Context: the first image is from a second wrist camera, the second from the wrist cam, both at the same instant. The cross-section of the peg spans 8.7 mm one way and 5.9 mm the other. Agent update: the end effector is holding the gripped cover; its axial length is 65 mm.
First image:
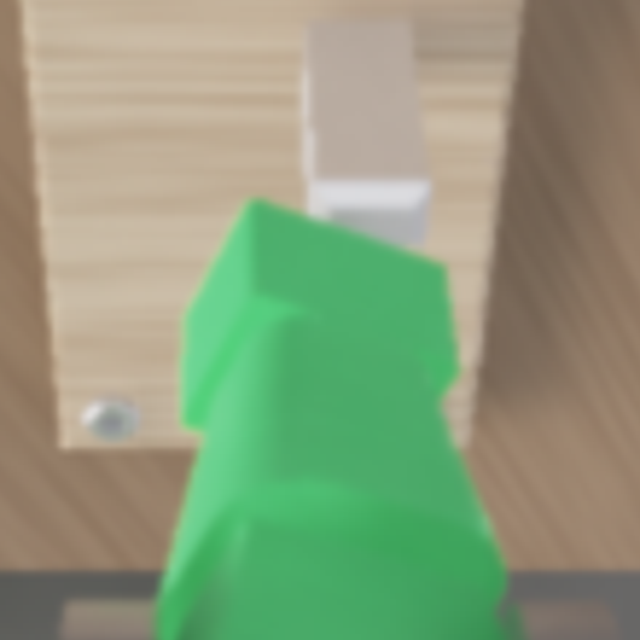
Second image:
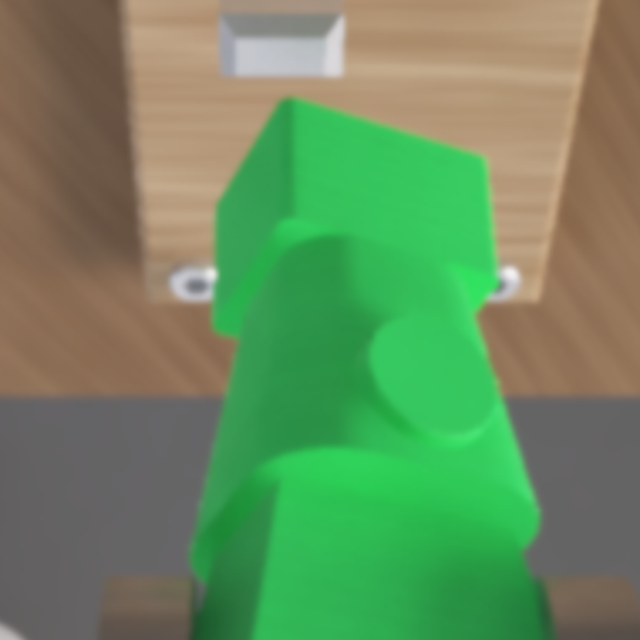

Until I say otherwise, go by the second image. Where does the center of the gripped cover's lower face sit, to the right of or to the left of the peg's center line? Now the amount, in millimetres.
right, 4.5 mm
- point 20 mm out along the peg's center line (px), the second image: (282, 277)
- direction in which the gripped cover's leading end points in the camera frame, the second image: [0.00, -0.82, 0.58]
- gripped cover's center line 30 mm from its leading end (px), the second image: (362, 567)
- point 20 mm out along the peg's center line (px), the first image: (386, 409)
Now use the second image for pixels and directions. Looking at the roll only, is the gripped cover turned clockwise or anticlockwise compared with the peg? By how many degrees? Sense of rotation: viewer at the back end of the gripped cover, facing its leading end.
clockwise, 23 degrees
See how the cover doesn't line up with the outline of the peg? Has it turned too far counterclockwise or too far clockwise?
clockwise
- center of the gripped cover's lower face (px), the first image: (313, 292)
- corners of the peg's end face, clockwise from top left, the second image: (235, 38), (326, 38), (325, 75), (236, 75)
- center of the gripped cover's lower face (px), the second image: (348, 182)
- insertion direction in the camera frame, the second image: [0.00, -0.82, 0.58]
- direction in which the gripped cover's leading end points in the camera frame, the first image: [0.00, -0.69, 0.73]
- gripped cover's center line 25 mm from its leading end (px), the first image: (327, 559)
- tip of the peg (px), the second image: (280, 57)
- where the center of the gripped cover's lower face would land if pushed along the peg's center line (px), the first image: (309, 205)
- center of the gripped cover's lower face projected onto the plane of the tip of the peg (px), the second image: (345, 76)
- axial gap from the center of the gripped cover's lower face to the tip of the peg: 10.1 mm
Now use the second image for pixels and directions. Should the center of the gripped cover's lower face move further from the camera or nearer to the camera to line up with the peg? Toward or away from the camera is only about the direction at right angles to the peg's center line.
nearer
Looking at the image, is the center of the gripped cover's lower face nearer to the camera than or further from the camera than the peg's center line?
further
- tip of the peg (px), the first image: (370, 225)
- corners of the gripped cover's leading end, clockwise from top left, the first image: (249, 190), (452, 262), (372, 385), (178, 322)
